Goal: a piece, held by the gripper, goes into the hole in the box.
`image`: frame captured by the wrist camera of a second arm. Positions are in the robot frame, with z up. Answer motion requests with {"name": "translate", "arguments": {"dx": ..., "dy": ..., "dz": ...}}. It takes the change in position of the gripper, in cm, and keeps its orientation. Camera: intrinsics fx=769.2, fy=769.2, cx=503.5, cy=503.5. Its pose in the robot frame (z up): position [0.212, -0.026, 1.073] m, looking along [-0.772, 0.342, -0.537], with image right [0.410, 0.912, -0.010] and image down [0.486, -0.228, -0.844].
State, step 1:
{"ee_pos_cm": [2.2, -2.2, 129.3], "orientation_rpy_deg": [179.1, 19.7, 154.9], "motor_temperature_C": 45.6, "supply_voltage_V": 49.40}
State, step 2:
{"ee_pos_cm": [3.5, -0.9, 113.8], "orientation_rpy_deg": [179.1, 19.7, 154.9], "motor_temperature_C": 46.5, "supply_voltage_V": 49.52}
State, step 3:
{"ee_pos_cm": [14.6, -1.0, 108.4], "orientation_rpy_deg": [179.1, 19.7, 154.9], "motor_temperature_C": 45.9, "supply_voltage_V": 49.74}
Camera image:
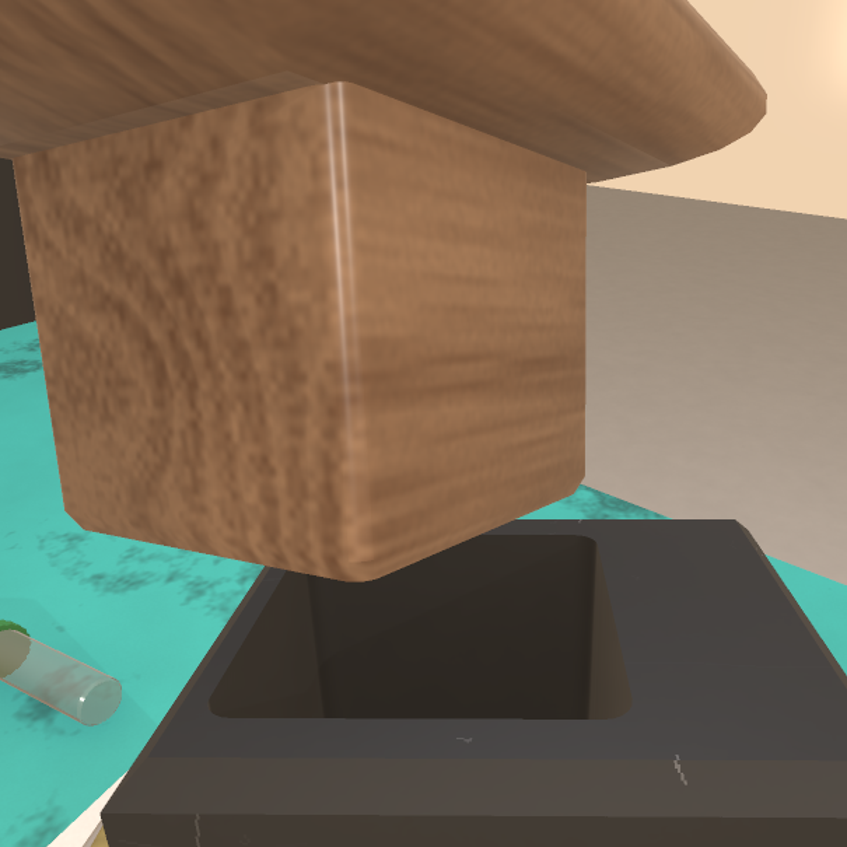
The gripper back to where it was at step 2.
{"name": "translate", "arguments": {"dx": -11.1, "dy": 0.1, "dz": 5.4}}
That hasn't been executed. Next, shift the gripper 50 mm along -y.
{"name": "translate", "arguments": {"dx": 0.0, "dy": -5.0, "dz": 0.0}}
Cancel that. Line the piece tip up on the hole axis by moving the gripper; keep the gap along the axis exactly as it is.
{"name": "translate", "arguments": {"dx": 0.0, "dy": 0.7, "dz": -0.1}}
